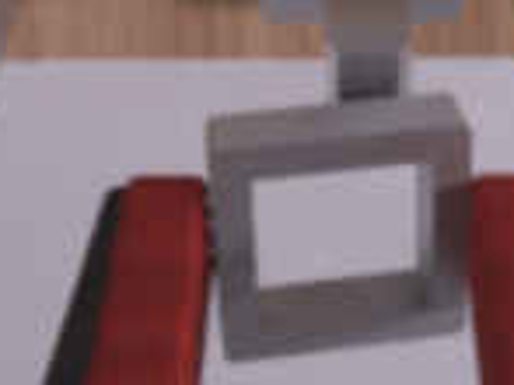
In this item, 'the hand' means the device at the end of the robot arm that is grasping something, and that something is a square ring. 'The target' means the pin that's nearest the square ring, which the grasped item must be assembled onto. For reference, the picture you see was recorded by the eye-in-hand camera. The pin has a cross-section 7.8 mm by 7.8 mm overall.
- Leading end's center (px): (332, 208)
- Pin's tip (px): (368, 80)
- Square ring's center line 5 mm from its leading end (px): (342, 238)
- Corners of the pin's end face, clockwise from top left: (336, 54), (400, 54), (398, 105), (337, 106)
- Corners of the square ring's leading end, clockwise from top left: (202, 114), (454, 88), (449, 292), (217, 322)
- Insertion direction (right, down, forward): [-0.01, -0.55, 0.84]
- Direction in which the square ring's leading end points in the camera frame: [-0.18, -0.45, 0.88]
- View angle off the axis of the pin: 34.3°
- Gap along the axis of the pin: 3.2 mm
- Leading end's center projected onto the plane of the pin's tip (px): (332, 187)
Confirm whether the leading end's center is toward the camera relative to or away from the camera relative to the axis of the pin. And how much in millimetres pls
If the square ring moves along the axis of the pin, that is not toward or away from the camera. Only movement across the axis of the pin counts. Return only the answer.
Away, 12.3 mm
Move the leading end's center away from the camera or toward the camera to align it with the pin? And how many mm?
Toward, 12.3 mm
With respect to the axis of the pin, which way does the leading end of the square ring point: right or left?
Left
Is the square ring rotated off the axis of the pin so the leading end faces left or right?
Left
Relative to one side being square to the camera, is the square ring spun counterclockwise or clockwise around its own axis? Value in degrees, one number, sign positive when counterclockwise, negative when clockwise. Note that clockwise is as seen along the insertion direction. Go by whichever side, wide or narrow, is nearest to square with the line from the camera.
-13.8
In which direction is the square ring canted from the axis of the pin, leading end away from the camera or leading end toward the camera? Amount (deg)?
Away, 5.9°
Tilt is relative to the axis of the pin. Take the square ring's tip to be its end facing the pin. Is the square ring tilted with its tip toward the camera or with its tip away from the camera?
It's tilted 5.9° with its tip away from the camera.
